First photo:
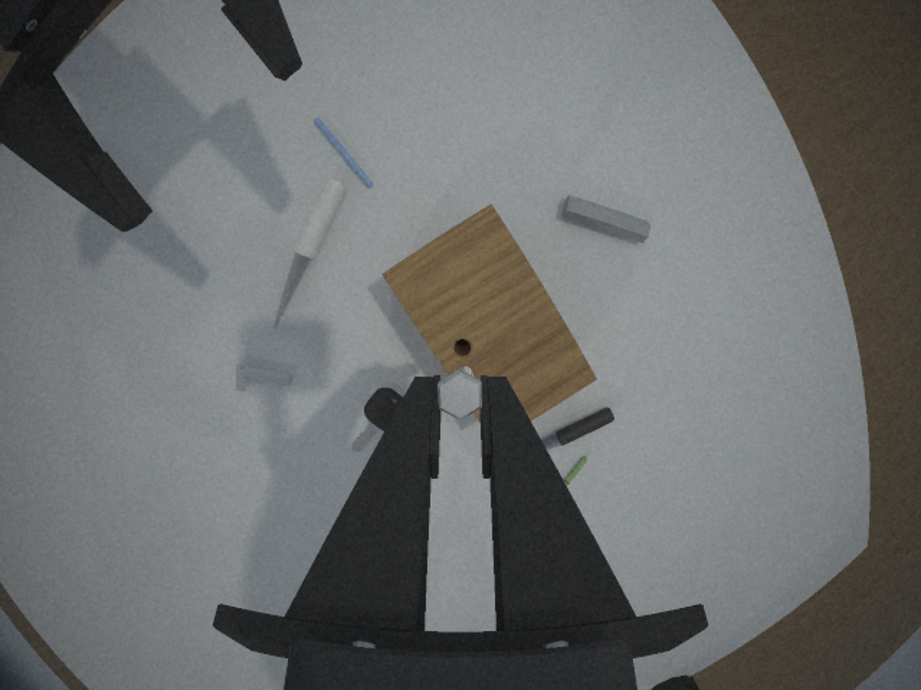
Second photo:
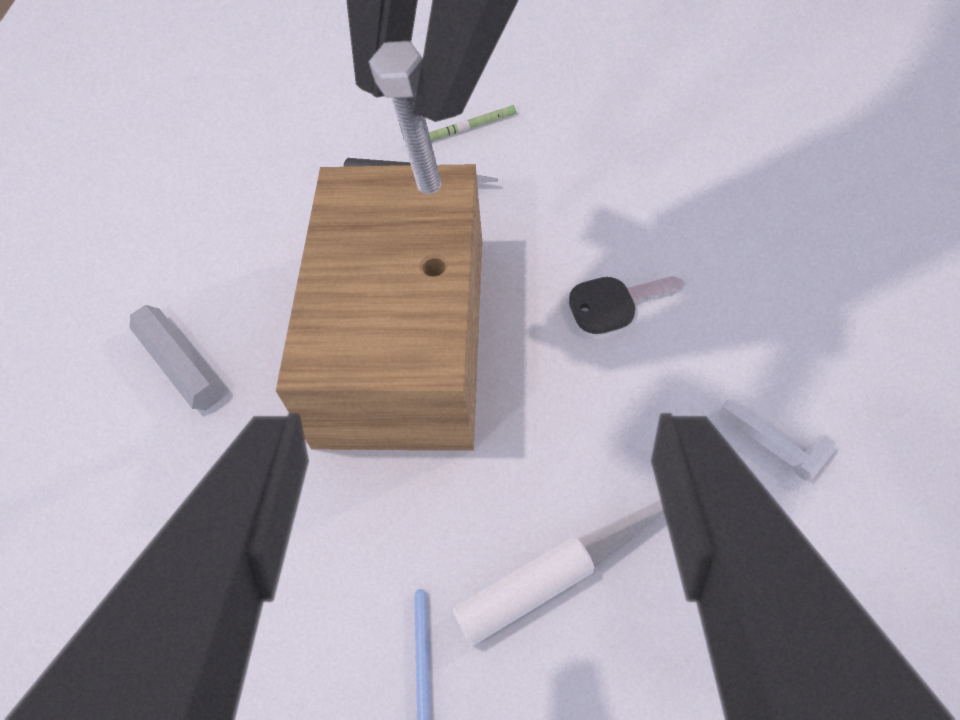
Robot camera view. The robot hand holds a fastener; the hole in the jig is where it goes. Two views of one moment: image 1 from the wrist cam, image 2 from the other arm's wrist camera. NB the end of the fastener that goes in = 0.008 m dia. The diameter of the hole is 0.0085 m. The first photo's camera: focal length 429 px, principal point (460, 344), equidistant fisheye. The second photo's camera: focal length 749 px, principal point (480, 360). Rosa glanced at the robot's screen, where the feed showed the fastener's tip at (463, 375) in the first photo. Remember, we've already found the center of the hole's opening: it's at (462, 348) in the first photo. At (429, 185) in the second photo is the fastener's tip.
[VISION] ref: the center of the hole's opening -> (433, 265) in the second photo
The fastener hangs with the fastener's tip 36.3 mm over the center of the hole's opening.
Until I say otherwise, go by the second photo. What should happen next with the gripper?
Swing the fastener's back end 4° right and 6° farther from the camera, pivoting on its tip. Shift the fastener 3.2 mm left and 3.9 mm closer to the camera. Then push it straight in.
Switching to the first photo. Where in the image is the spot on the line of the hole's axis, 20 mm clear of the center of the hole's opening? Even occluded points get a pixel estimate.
(462, 355)
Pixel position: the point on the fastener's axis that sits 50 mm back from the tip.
(460, 394)
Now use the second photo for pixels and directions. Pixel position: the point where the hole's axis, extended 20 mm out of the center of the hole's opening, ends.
(427, 228)
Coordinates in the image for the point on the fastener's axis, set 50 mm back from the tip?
(397, 67)
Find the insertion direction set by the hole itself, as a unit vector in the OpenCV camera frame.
[0.06, 0.52, 0.85]
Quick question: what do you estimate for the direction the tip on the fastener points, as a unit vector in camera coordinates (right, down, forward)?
[0.11, 0.41, 0.91]
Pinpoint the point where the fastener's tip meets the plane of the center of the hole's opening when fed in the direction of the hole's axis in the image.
(441, 255)
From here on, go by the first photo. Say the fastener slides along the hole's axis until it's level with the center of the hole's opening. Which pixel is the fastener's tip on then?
(463, 358)
